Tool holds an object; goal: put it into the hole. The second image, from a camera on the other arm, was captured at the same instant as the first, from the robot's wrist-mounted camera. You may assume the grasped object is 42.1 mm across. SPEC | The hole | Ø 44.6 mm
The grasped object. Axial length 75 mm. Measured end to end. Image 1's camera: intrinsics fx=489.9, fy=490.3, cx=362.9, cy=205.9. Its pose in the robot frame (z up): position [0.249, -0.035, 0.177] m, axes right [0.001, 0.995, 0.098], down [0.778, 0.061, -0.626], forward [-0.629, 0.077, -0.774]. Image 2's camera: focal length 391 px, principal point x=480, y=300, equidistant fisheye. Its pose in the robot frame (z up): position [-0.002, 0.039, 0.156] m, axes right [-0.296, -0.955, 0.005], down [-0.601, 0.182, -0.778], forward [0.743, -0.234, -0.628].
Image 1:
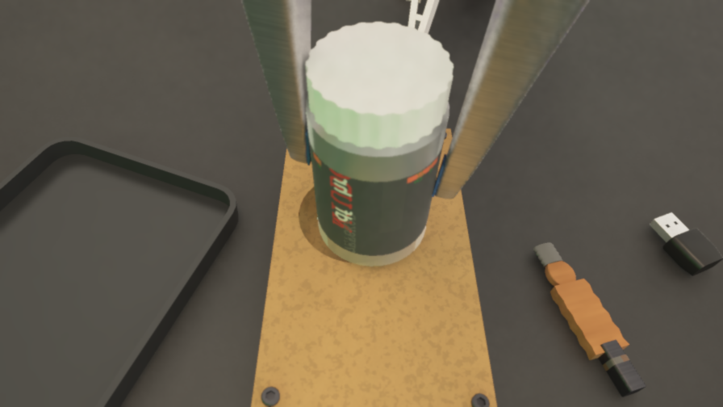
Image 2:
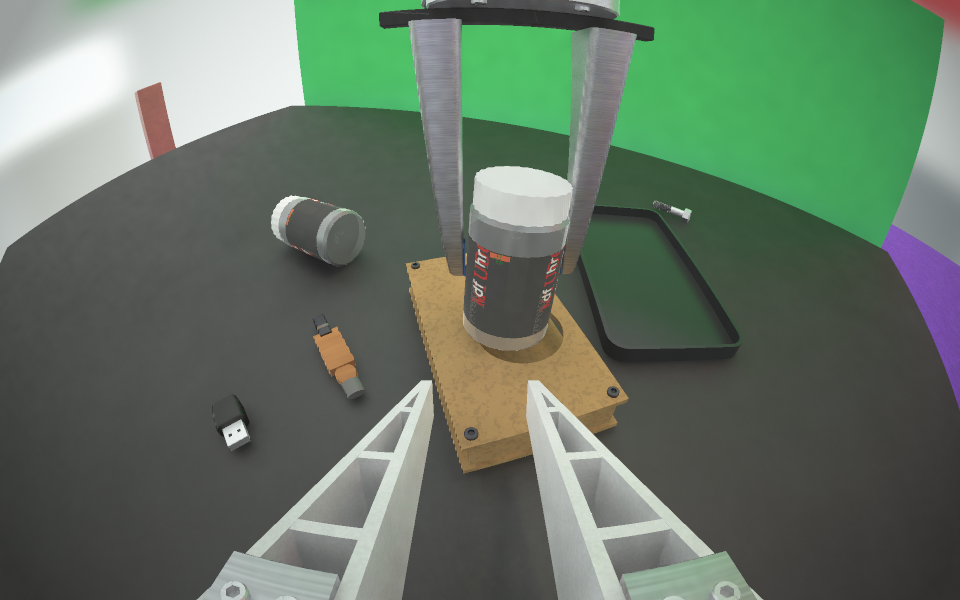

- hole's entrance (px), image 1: x=354, y=215
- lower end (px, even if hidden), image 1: x=372, y=222
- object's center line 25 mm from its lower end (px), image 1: x=373, y=181
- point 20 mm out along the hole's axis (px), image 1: x=359, y=182
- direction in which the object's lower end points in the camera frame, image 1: [-0.01, 0.60, 0.80]
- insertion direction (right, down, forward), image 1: [-0.10, 0.63, 0.77]
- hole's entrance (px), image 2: x=519, y=330
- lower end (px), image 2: x=504, y=325
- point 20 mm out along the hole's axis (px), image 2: x=522, y=299
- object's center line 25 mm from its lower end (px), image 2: x=510, y=283
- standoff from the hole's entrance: 1.9 mm
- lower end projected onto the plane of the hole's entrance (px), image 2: x=504, y=327
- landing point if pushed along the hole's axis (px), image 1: x=371, y=225
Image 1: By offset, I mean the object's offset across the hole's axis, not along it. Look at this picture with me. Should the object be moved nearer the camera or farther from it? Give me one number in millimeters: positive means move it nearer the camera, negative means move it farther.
-3.2 mm
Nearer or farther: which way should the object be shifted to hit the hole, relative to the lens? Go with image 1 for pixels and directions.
Farther
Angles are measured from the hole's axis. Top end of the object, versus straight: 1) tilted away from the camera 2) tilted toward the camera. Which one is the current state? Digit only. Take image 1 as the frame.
2
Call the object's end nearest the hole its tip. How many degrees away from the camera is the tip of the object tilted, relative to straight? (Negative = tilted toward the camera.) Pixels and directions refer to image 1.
3°
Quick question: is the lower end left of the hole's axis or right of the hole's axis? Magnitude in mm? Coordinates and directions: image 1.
7.3 mm right
